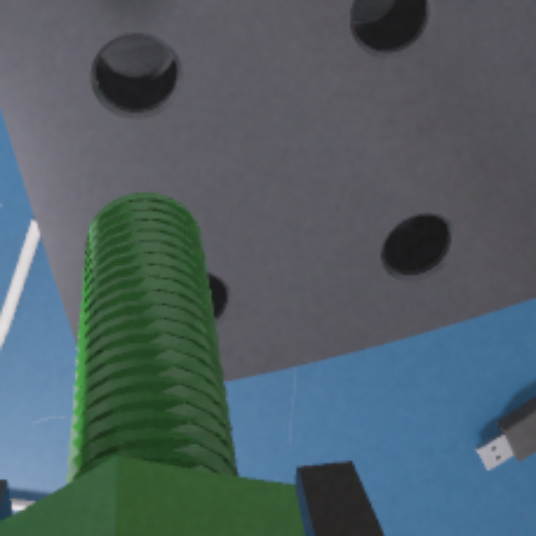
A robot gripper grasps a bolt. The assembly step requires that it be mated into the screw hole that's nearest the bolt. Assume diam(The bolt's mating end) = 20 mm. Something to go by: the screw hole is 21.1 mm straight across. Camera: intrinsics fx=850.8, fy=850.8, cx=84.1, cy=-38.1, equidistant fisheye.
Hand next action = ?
It's lined up and straight, so slide it straight in.
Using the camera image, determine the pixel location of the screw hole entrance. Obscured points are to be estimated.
[136, 77]
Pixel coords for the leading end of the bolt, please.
[143, 239]
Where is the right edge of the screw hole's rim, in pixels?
[177, 74]
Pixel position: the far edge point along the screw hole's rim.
[138, 114]
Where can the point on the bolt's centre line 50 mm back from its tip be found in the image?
[151, 451]
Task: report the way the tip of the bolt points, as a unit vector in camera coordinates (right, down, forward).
[0.04, -0.23, 0.97]
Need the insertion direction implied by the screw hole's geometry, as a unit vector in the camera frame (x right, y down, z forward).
[0.04, -0.23, 0.97]
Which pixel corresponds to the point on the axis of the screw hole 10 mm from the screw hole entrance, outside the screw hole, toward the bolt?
[137, 91]
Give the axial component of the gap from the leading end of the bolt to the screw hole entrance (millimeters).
78 mm
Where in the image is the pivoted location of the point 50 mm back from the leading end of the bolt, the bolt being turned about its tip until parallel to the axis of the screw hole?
[151, 450]
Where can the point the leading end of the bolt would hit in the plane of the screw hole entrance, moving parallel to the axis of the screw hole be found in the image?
[136, 77]
